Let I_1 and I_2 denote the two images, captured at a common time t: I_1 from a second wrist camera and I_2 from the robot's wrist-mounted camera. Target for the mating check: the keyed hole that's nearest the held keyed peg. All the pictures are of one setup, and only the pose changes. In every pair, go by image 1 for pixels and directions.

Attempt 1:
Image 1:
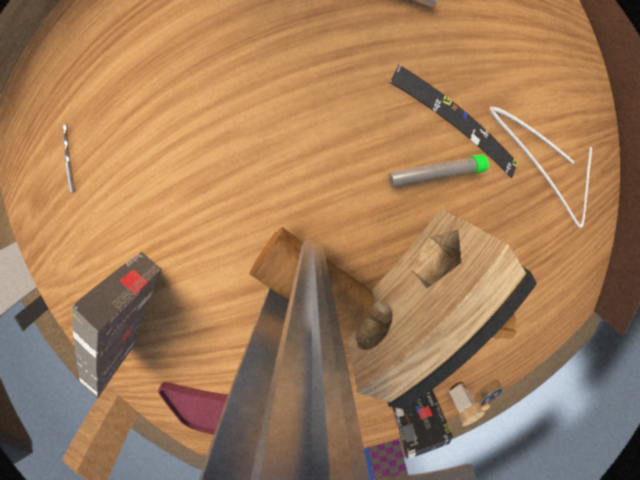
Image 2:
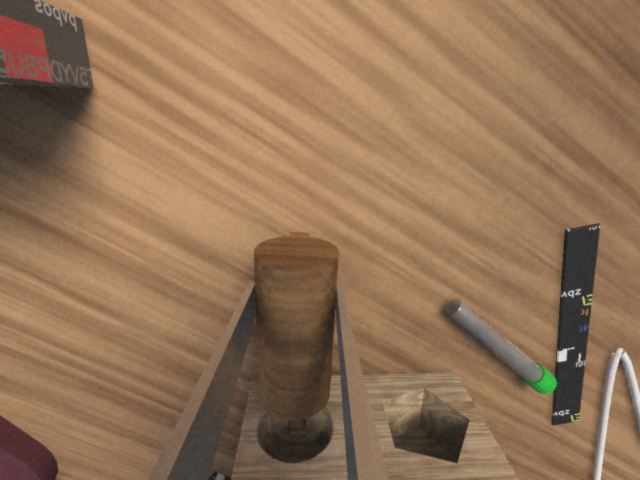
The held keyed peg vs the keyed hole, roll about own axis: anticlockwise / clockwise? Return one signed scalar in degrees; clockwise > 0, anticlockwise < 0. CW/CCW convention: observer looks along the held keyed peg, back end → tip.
2.1

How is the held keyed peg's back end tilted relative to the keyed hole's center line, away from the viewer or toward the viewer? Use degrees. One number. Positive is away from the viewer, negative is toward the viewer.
-1.2

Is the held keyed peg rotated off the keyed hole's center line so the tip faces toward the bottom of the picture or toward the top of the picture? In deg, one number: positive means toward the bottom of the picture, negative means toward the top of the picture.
1.9

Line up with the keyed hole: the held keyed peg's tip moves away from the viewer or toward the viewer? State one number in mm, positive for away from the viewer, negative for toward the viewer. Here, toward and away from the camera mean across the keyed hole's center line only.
-7.3
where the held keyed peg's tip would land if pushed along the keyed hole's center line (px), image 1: (369, 317)

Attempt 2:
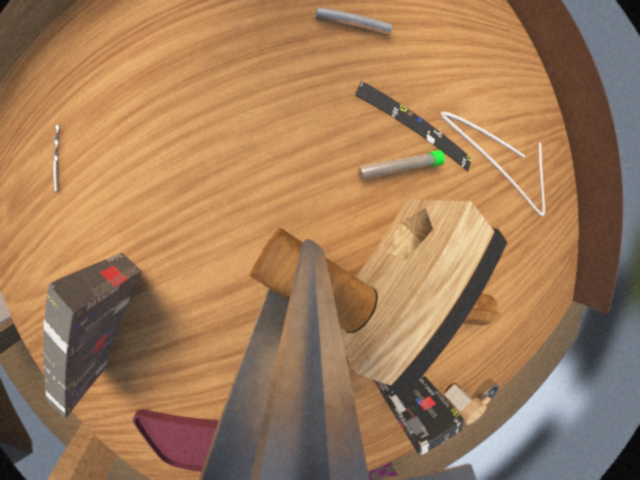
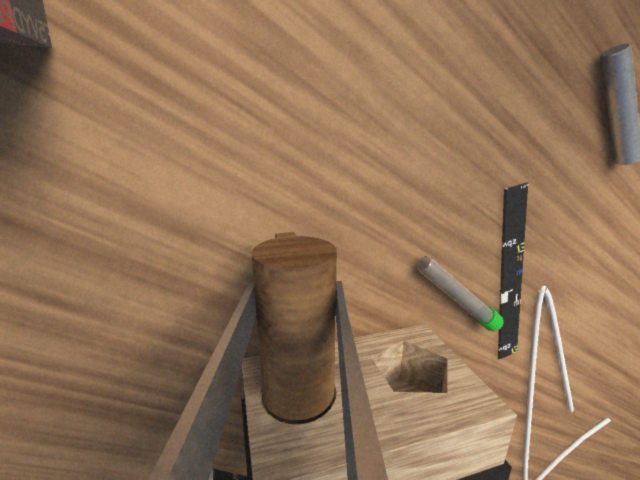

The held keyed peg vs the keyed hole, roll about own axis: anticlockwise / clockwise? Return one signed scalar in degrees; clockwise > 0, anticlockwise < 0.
0.0

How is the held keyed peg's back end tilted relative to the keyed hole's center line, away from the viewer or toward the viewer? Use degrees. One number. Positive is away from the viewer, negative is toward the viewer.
0.0

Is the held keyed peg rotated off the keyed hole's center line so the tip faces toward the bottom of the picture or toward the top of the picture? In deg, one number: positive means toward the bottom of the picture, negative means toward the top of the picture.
0.0

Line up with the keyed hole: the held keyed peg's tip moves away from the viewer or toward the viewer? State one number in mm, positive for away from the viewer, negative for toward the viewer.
-0.2
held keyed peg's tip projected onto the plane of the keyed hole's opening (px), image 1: (358, 308)

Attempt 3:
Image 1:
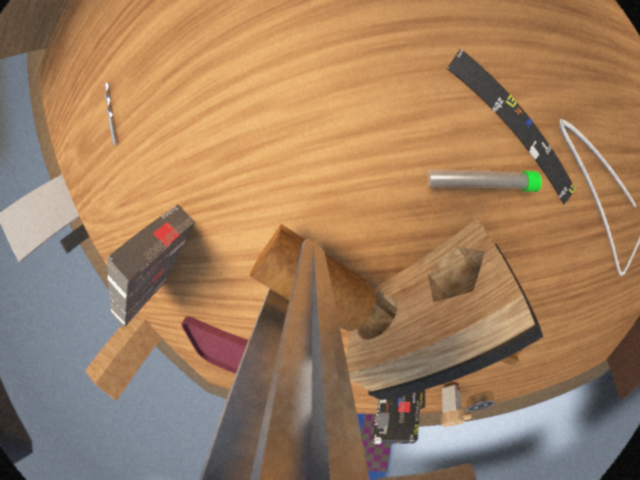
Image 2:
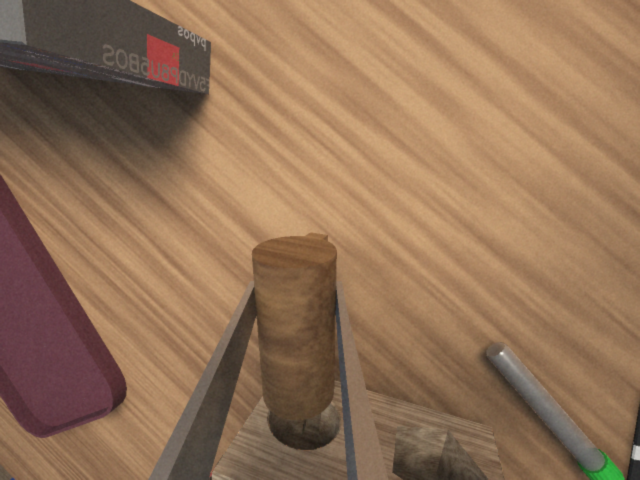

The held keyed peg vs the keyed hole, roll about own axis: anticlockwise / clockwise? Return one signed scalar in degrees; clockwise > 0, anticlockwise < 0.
8.4

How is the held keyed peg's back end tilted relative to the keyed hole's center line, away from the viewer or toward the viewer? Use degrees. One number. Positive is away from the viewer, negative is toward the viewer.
-1.1

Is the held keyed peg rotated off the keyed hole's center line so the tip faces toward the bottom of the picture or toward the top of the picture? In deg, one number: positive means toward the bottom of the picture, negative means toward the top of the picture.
-6.8

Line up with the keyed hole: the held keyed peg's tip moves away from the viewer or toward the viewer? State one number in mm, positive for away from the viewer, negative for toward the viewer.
-2.8
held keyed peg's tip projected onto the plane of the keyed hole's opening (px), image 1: (371, 318)
